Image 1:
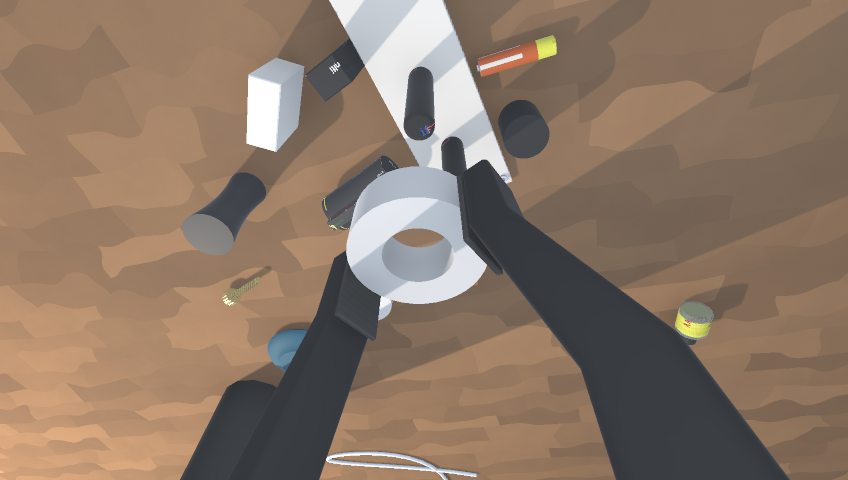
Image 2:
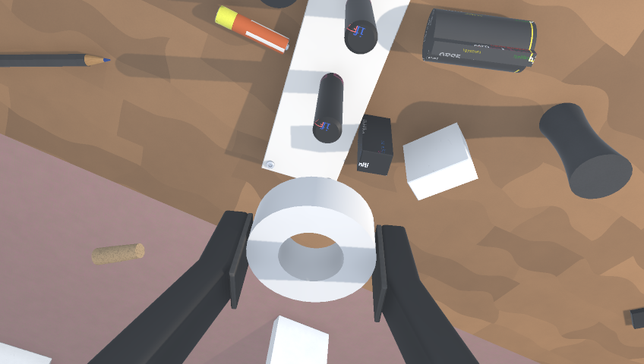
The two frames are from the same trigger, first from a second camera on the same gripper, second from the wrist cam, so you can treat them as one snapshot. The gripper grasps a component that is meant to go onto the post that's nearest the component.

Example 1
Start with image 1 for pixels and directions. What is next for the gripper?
It's lined up and straight, so guide it straight on.
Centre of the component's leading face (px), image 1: [418, 222]
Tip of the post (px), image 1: [419, 127]
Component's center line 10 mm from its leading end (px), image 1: [418, 242]
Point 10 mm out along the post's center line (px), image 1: [418, 137]
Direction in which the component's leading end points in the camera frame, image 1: [0.00, -0.64, 0.77]
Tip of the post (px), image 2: [327, 131]
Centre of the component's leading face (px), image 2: [314, 225]
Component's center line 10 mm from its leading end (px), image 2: [312, 245]
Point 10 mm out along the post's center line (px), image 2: [326, 141]
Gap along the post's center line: 73.0 mm
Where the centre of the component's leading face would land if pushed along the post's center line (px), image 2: [324, 131]
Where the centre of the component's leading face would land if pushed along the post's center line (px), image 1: [421, 125]
